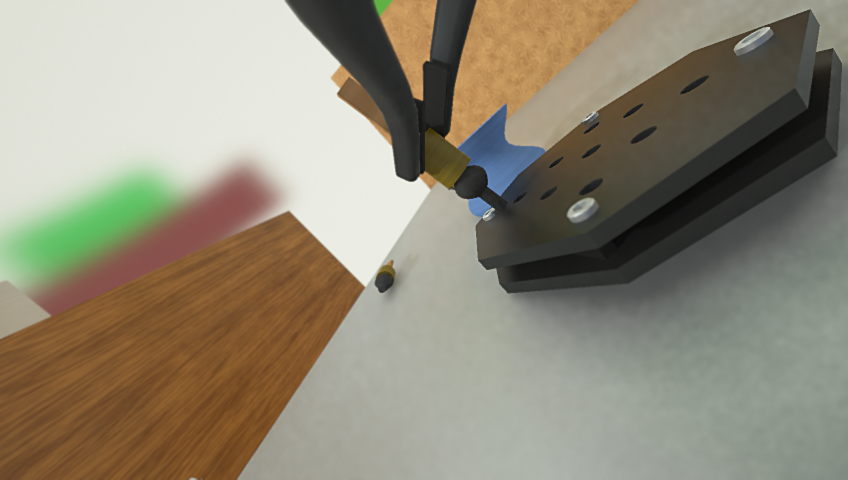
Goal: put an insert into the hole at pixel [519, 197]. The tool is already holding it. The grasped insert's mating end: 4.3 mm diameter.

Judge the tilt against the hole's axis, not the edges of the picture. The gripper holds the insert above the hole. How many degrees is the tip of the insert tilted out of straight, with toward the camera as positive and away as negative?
-3°

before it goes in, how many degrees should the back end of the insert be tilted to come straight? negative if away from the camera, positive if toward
-3°

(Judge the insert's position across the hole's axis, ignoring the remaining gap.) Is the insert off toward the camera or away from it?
away

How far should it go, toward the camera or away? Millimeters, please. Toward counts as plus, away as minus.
+2.0 mm

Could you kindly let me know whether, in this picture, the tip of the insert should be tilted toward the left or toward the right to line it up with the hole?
The tip should be tilted toward the left.

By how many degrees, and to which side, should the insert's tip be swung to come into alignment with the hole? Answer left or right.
11 degrees, left

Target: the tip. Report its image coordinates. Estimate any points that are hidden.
(503, 206)

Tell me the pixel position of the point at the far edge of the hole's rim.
(518, 196)

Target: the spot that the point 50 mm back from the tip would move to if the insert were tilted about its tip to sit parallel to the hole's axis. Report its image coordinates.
(398, 85)

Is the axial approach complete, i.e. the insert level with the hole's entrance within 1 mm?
Yes

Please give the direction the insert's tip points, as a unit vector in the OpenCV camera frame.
[0.81, 0.57, 0.15]

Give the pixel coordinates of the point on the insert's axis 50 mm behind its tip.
(376, 111)

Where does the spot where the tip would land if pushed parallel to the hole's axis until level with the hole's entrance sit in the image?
(504, 208)
